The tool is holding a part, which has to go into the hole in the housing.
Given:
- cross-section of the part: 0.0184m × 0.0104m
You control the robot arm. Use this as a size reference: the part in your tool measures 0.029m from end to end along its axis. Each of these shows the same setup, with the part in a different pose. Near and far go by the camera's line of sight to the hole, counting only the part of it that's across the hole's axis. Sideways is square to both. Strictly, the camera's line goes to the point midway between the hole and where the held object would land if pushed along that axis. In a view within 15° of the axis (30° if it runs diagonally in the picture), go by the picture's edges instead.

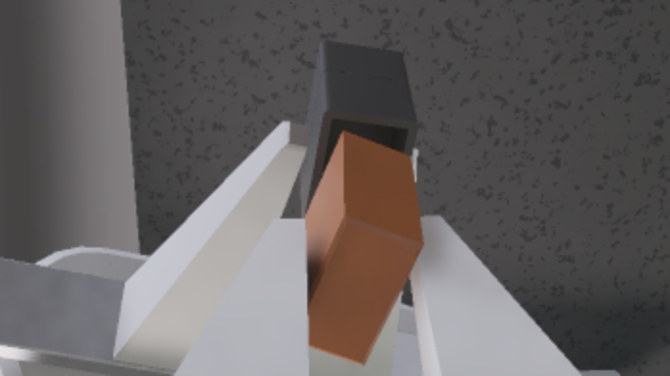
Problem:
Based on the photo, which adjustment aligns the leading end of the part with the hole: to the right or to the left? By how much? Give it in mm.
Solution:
Right, 1.2 mm
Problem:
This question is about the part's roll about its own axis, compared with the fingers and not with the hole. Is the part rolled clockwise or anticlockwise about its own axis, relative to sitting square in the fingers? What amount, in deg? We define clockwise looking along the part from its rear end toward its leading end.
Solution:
Clockwise, 23°
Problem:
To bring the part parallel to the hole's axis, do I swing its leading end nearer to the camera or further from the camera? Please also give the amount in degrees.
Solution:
Nearer, 4°
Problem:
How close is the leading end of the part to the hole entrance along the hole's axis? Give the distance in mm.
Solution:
8.3 mm

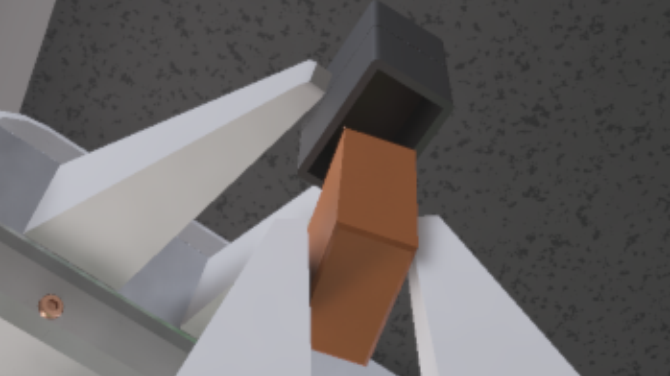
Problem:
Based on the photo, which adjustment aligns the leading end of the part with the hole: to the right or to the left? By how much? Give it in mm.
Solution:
Right, 2.3 mm
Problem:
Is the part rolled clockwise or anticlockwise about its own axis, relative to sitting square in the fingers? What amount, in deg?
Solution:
Clockwise, 19°
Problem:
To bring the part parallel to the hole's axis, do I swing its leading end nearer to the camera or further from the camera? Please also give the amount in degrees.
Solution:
0°
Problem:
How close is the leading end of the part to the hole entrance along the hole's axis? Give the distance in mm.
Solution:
9.2 mm

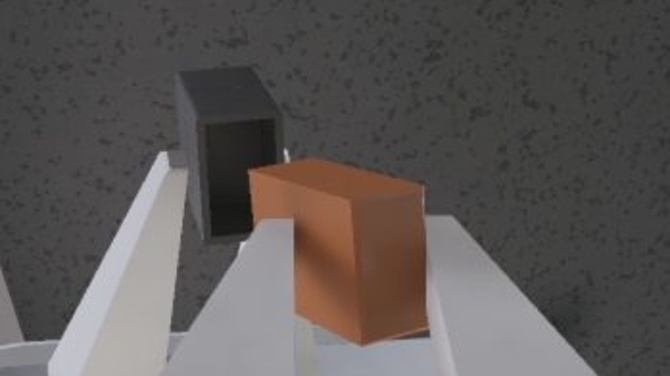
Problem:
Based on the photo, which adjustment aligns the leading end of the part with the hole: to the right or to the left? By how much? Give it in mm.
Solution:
Left, 2.4 mm
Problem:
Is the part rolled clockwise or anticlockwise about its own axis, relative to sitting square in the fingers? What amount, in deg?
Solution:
Anticlockwise, 4°
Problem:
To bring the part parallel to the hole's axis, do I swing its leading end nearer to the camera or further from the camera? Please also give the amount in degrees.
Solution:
Nearer, 2°
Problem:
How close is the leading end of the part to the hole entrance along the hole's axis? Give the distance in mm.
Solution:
26.7 mm

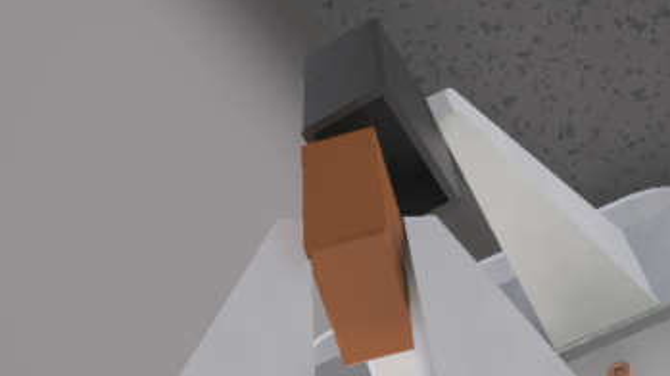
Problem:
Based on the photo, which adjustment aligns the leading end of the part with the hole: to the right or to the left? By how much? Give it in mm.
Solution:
Right, 4.2 mm
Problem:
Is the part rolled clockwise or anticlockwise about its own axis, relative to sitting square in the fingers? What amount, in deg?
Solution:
Anticlockwise, 16°
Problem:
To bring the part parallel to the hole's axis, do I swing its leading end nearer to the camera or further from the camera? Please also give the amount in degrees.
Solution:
Further, 1°
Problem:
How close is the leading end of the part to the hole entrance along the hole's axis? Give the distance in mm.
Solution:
1.1 mm

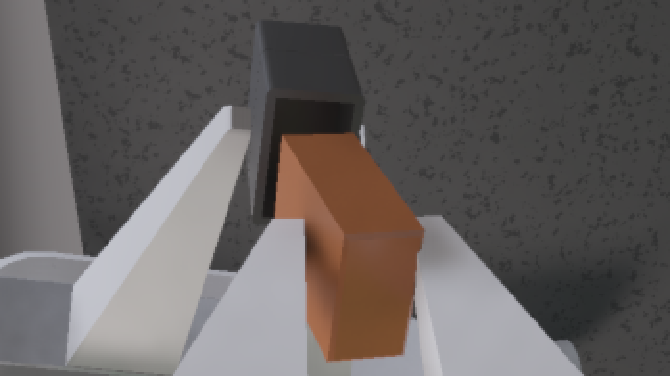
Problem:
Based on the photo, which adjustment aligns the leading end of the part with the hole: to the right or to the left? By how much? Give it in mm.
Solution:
Right, 0.4 mm
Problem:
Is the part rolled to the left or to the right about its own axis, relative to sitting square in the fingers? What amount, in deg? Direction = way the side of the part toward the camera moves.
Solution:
Right, 7°
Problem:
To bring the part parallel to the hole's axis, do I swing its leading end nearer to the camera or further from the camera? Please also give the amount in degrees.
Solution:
Further, 2°
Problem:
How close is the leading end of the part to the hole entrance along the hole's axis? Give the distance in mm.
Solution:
5.7 mm

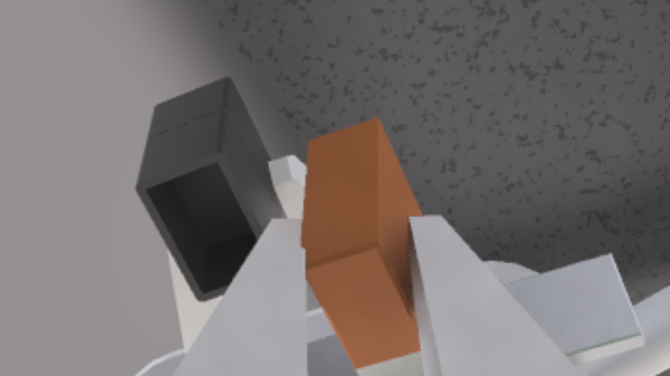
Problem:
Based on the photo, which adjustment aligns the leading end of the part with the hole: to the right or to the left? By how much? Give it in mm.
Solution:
Left, 22.7 mm
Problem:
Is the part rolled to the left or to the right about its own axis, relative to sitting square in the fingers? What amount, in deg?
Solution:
Left, 22°
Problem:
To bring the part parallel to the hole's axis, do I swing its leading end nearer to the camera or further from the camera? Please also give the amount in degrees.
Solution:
Further, 7°
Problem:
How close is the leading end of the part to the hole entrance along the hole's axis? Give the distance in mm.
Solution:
1.4 mm

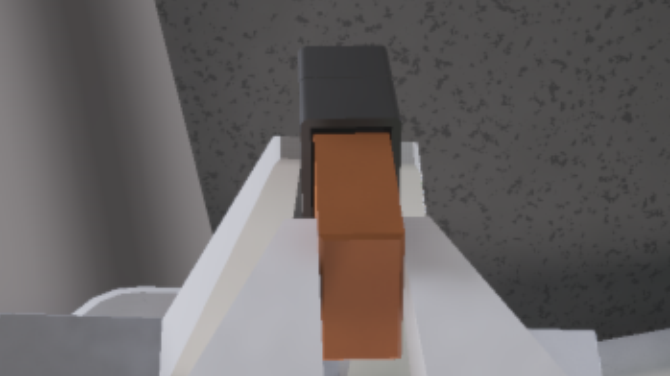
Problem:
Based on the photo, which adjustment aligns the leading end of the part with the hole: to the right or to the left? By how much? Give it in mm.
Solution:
0.0 mm
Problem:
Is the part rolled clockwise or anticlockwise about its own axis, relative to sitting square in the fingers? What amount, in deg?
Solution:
0°
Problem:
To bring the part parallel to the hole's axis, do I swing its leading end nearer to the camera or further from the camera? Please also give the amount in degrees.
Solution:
0°
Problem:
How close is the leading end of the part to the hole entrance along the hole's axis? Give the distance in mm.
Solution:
0.6 mm

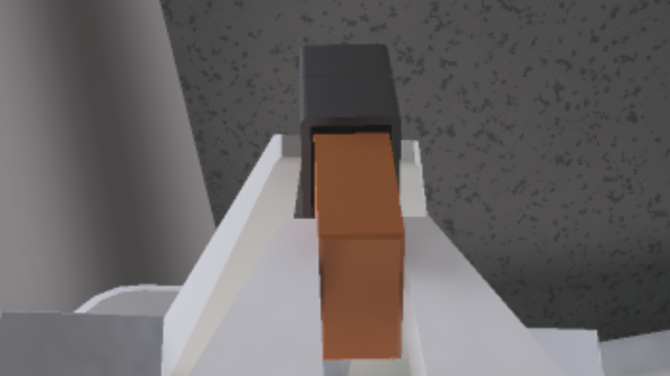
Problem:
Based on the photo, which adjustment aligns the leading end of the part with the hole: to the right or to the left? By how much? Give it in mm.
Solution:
0.0 mm
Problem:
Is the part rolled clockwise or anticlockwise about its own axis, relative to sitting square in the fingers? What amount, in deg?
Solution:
0°
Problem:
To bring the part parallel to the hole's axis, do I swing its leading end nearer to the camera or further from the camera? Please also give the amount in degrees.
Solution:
0°
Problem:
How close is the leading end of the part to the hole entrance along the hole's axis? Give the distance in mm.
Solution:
1.1 mm
